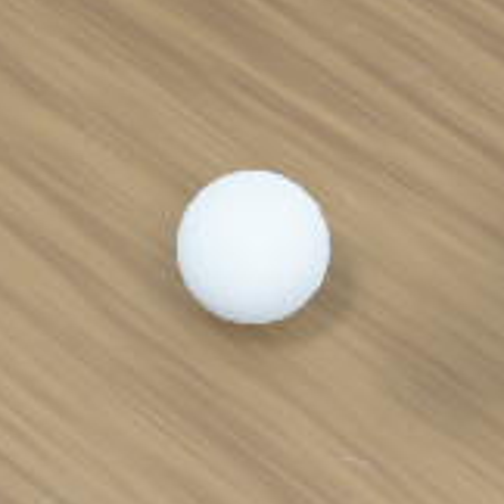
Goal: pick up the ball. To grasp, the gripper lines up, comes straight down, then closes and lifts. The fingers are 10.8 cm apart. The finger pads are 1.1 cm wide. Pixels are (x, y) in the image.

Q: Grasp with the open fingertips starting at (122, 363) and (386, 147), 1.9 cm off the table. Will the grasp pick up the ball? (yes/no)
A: yes
